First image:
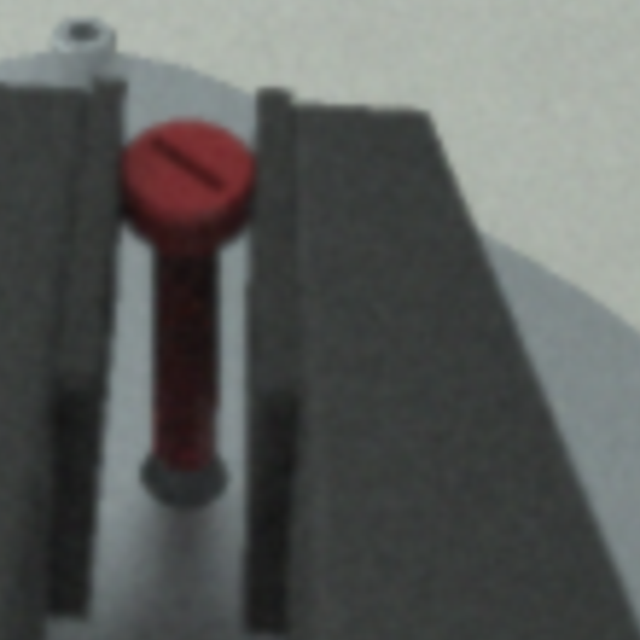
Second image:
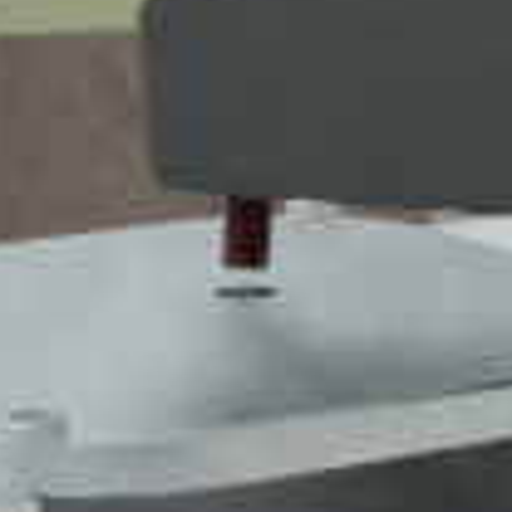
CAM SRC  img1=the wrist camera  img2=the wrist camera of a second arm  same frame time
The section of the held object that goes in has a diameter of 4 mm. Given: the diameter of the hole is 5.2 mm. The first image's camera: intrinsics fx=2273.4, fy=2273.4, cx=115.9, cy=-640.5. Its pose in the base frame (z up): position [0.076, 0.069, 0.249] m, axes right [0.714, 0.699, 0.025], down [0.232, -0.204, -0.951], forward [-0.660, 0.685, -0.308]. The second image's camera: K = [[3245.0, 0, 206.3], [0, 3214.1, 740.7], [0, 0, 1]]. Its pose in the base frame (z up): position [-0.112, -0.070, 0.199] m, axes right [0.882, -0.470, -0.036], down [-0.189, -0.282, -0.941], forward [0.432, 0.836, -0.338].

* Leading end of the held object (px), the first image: (185, 445)
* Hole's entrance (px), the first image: (184, 474)
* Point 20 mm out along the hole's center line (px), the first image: (196, 185)
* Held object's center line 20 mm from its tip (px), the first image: (187, 181)
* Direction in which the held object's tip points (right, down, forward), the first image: [0.01, 0.91, 0.41]
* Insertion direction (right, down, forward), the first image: [-0.02, 0.95, 0.31]
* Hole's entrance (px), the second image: (245, 292)
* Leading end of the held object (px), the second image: (244, 265)
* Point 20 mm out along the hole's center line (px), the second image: (236, 33)
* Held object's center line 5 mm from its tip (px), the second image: (248, 202)
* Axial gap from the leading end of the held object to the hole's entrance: 2 mm
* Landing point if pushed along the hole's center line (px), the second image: (245, 292)
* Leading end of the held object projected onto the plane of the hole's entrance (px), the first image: (183, 475)

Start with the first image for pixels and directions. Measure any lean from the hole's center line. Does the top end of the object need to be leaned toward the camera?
No

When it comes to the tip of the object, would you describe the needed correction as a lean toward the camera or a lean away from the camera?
Toward

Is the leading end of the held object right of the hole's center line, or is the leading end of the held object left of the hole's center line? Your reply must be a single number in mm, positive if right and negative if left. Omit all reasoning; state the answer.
0
